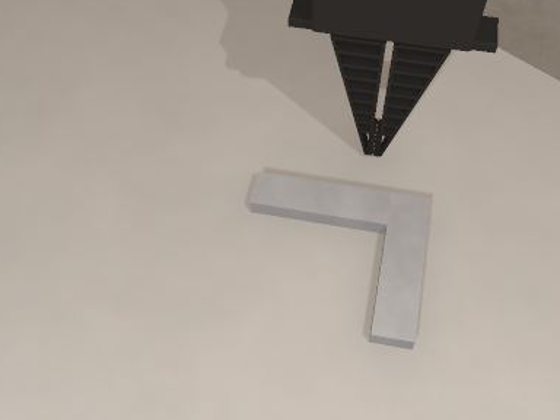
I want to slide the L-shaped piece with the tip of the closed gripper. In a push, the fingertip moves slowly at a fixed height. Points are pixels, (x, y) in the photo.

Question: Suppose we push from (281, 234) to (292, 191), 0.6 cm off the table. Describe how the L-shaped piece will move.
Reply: It slides, and turns clockwise by about 15° (seen from above).
